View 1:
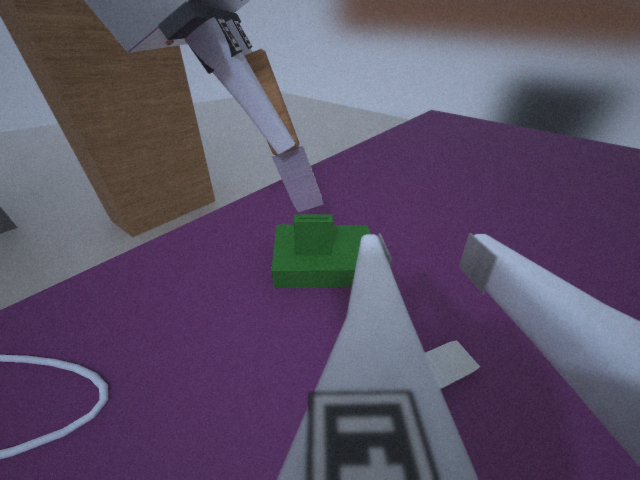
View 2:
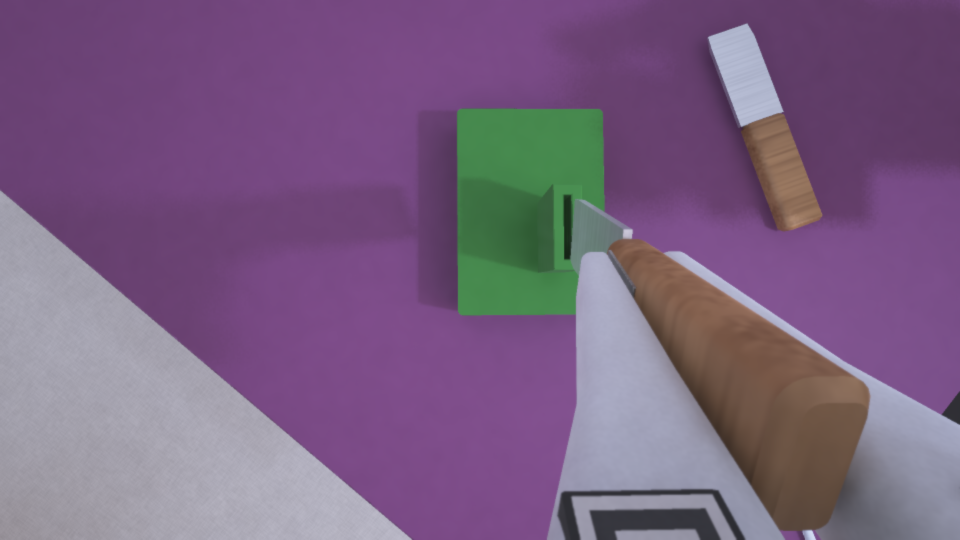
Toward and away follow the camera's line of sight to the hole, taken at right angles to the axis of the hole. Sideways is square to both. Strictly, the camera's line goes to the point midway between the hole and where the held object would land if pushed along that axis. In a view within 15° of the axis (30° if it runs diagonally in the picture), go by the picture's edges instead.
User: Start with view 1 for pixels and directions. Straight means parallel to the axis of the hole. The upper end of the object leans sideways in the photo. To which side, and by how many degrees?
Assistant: Left, 20.7°
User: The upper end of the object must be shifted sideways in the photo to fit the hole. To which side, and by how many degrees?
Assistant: Right, 20.7°
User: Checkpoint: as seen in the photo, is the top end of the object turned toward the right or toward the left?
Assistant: left
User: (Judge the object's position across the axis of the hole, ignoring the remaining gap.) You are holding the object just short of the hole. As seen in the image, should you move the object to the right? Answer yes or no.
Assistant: Yes
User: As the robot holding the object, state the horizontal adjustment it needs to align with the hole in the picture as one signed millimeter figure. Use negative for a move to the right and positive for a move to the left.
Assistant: -2.9 mm
